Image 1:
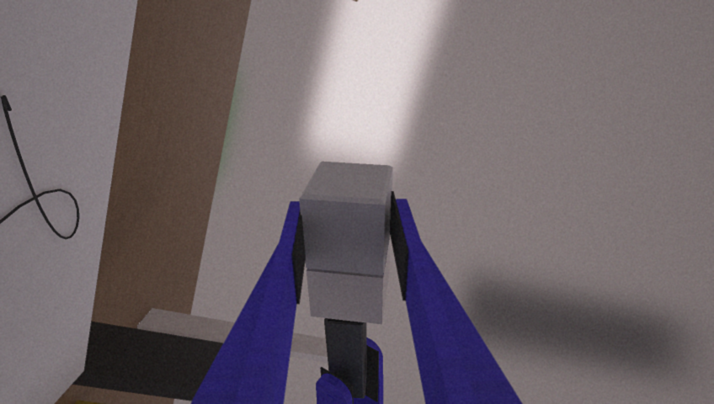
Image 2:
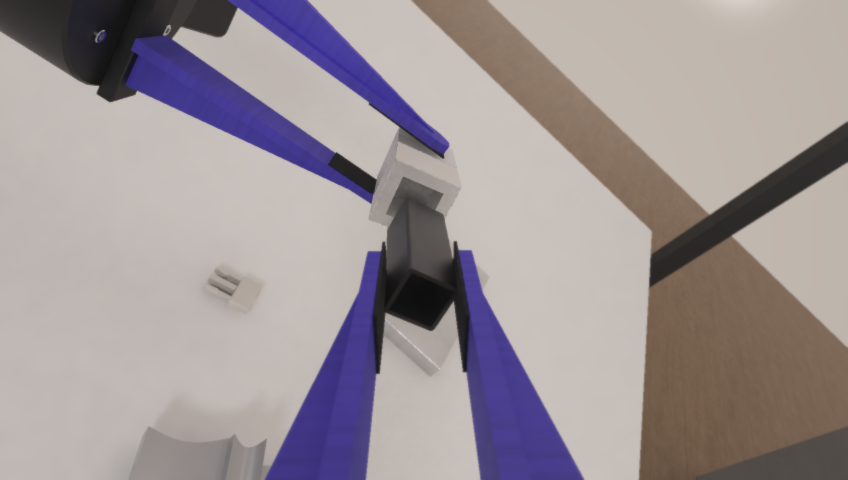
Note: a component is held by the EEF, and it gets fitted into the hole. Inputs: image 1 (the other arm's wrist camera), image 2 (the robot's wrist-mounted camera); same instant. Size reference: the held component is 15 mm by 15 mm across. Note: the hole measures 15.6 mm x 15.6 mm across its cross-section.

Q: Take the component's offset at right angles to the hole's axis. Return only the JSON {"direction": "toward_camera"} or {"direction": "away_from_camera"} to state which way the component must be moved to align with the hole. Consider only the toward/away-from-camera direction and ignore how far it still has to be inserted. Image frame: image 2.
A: {"direction": "toward_camera"}
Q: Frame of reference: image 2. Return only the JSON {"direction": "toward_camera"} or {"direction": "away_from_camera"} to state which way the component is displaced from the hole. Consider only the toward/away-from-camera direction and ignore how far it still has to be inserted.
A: {"direction": "away_from_camera"}
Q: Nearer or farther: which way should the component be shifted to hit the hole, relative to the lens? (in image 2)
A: Nearer
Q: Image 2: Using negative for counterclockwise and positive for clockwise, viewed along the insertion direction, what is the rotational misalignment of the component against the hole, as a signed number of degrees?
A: +4.1°
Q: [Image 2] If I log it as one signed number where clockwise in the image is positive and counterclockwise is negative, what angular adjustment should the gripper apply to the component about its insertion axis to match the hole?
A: -4.1°
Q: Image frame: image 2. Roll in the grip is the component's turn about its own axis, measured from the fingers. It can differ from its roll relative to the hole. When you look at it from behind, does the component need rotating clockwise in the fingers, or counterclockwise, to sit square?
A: counterclockwise
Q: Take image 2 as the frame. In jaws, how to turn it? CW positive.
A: -28.9°
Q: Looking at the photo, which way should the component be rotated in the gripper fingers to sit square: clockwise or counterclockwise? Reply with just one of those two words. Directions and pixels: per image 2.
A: counterclockwise
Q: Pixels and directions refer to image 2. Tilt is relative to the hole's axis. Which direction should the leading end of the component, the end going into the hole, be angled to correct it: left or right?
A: right
